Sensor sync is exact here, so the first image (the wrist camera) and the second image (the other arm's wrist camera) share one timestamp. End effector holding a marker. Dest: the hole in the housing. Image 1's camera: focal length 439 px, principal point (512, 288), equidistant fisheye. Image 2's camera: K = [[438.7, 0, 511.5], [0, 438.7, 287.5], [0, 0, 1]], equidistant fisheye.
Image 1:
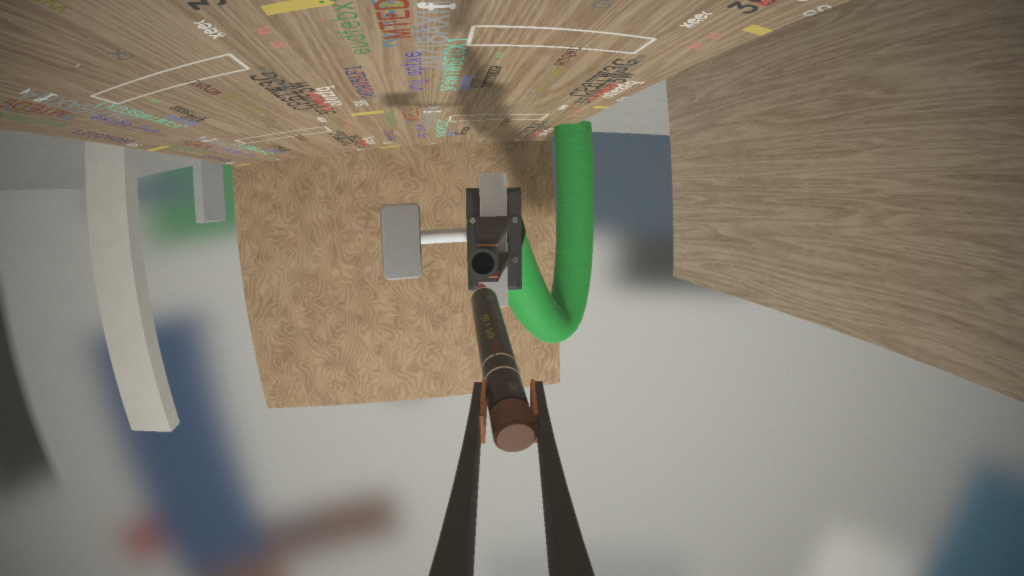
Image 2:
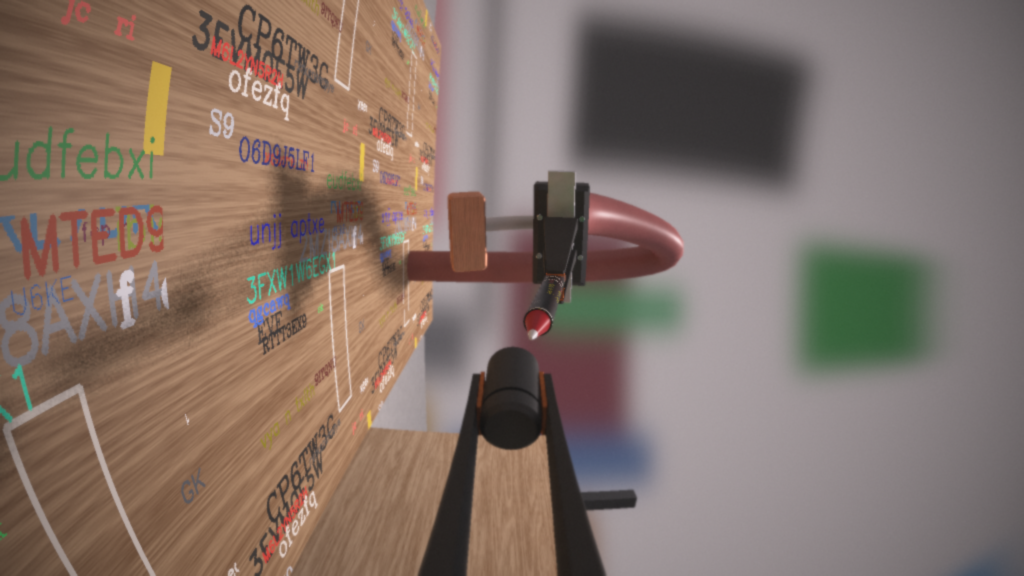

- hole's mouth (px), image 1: (482, 263)
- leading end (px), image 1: (480, 283)
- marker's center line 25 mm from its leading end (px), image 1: (484, 302)
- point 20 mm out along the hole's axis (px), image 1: (480, 270)
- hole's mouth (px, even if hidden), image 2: (512, 369)
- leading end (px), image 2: (531, 338)
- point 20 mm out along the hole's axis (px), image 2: (514, 341)
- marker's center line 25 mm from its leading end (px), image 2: (538, 319)
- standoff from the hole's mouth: 0.022 m
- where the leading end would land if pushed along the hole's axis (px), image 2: (532, 368)
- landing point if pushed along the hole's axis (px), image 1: (482, 274)

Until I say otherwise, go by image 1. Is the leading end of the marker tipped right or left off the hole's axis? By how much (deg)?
8° left

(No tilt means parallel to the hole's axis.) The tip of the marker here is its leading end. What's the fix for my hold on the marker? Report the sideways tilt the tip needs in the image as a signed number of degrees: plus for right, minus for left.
8°

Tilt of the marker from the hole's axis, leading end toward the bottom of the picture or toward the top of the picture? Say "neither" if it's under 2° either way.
up

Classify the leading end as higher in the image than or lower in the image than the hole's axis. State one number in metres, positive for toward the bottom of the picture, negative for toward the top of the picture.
0.006

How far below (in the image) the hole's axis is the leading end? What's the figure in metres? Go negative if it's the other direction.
0.006

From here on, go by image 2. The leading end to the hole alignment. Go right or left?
left
